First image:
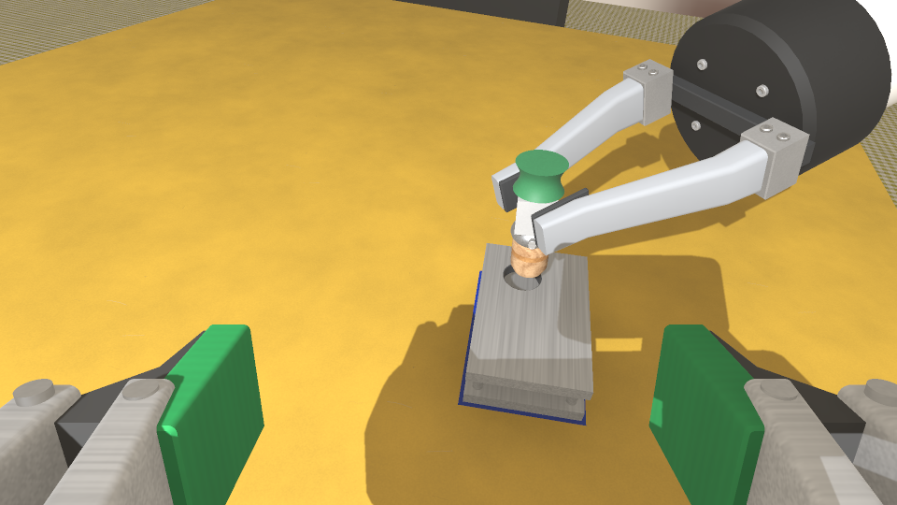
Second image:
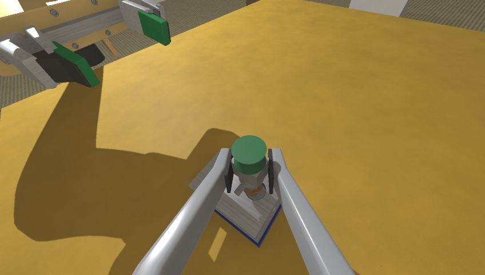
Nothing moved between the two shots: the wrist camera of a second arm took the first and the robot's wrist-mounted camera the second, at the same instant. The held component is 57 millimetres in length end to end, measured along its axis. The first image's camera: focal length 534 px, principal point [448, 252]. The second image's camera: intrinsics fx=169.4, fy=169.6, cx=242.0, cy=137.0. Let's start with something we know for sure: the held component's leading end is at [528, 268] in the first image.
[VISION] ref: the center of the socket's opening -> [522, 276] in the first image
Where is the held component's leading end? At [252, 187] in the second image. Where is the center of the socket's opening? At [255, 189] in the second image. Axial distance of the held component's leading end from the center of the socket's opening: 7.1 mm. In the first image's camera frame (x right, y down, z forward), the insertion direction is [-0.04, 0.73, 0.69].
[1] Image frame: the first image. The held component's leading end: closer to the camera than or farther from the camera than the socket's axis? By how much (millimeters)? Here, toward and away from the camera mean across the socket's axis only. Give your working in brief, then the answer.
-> The first image: tip at [528, 268], socket at [522, 276]
The second image: tip at [252, 187], socket at [255, 189]
Let g be the gap along the axis, d the offset away from the first image's camera, and s the offset to the right in the first image
s ≈ 1.9 mm
In the first image it looks 4.2 mm out along the axis: 0.71 g + 0.7 d = 4.2
In the second image it looks 2.7 mm out along the axis: 0.4 g - 0.73 d - 0.55 s = 2.7
Solving: g = 7.1 mm, d = -1.2 mm
Answer: closer, 1.2 mm
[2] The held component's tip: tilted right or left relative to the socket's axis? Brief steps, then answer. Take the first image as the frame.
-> Tip at [528, 268]
50 mm back along its center line: [540, 177]
If it were straight, that would be at [545, 183]
The difference has a component of 6.5 px left
At about 2.42 px/mm, that's 6.5 / 2.42 = 2.7 mm
Its rear end leans asin(2.7 / 50) = 3° that way, so its tip points right
Answer: right
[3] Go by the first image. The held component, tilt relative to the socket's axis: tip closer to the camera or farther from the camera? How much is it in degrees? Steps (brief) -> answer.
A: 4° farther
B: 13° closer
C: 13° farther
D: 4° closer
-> If it were straight, the held component would be seen about 46° from end-on
It's seen about 50° from end-on
Its rear end leans 50 - 46 = 4° farther from the camera, so its tip points closer to the camera
Answer: D
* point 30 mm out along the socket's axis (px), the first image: [531, 230]
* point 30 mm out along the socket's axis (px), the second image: [251, 174]
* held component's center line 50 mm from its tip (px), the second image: [249, 155]
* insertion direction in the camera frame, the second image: [0.17, 0.64, 0.75]
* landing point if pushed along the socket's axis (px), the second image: [253, 190]
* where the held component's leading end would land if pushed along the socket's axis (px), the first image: [525, 278]
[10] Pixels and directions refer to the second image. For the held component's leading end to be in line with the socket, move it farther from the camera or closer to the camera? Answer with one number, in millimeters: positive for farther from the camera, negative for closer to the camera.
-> 0.2
